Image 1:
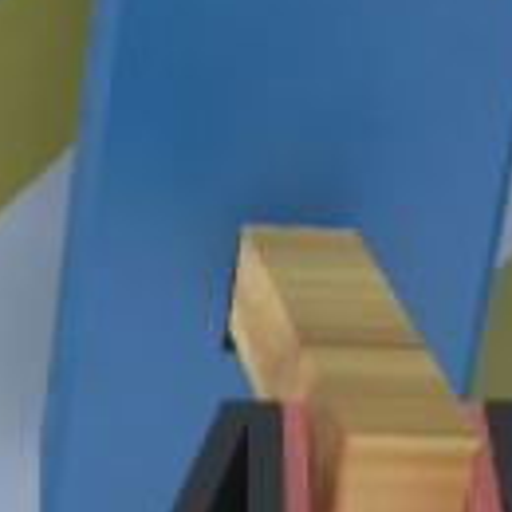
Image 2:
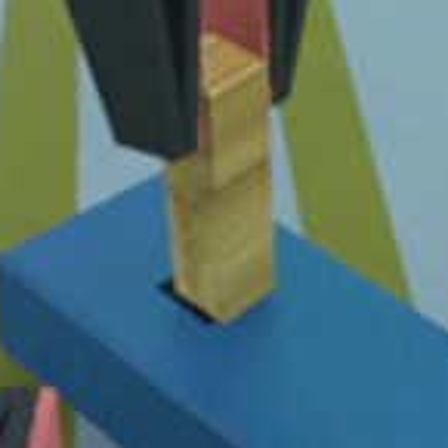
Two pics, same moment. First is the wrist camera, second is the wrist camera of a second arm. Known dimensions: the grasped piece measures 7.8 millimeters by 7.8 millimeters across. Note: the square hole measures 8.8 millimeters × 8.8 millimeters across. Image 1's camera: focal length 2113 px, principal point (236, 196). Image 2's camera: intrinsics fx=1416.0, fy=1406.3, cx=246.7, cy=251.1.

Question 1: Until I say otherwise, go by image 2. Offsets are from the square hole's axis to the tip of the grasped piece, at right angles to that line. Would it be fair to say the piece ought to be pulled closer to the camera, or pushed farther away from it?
pushed

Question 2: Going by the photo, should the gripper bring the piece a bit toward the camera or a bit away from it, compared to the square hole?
A bit away from the camera, 1.0 mm.

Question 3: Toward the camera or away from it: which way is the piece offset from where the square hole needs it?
Toward

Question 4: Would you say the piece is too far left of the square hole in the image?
No

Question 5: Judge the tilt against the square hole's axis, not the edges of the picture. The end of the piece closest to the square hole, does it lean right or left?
It leans right.

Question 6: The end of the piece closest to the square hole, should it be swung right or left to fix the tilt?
It should be swung left.

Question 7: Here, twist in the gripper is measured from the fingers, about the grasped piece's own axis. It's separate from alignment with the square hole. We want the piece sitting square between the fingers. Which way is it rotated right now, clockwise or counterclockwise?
Right now it's rotated clockwise, by 7.5°.

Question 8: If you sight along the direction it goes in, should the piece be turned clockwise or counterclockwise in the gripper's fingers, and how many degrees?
Counterclockwise, 7.5 degrees

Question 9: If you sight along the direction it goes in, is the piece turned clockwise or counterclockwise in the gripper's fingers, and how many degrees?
Clockwise, 7.5 degrees

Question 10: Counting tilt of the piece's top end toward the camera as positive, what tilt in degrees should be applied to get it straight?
-3.7°

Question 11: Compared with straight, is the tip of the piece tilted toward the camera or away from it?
The tip is tilted 3.7° away from the camera.

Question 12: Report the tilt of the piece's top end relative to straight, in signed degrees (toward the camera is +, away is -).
+3.7°
